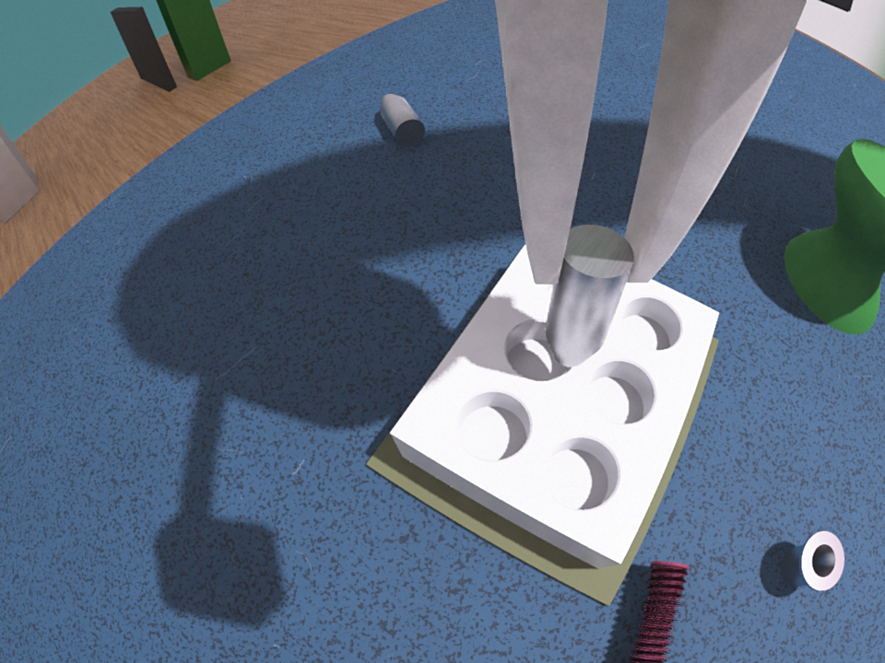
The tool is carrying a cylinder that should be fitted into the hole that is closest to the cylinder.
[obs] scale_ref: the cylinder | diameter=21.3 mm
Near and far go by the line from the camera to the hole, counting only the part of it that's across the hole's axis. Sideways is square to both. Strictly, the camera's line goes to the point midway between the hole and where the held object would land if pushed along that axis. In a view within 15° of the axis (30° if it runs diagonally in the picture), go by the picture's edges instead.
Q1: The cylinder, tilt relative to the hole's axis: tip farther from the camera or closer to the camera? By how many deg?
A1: Closer, 4°

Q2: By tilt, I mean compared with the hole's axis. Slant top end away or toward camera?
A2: toward

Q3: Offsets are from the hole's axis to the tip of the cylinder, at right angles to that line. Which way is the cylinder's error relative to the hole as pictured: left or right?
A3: Right

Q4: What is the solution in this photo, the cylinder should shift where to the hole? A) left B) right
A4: A

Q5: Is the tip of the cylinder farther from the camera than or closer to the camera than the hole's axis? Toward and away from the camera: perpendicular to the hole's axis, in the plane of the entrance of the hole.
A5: Closer

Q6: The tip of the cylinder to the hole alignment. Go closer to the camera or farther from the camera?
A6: Farther
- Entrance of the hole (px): (539, 348)
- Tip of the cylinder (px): (569, 351)
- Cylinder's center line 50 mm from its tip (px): (596, 253)
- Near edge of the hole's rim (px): (531, 378)
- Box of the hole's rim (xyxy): [506, 320, 573, 379]
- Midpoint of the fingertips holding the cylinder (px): (589, 271)
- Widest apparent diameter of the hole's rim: 67 px
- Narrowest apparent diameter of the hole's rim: 58 px
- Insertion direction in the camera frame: [0.08, 0.52, 0.85]
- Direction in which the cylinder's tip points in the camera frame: [0.07, 0.58, 0.81]
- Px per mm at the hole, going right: 2.6
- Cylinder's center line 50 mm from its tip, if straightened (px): (597, 262)
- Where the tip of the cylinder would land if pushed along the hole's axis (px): (566, 361)
